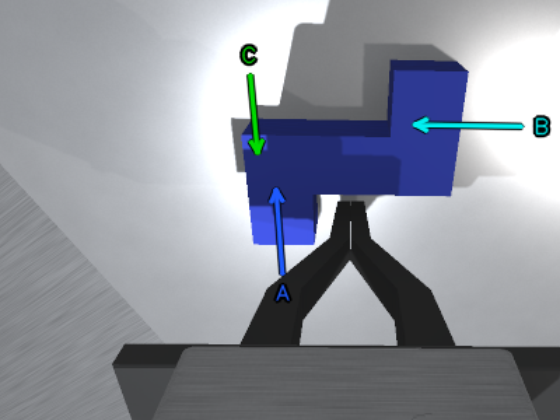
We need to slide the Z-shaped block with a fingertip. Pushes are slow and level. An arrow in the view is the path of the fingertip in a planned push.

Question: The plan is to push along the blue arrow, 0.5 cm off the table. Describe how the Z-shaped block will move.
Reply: It slides, and turns clockwise by about 15° (seen from above).
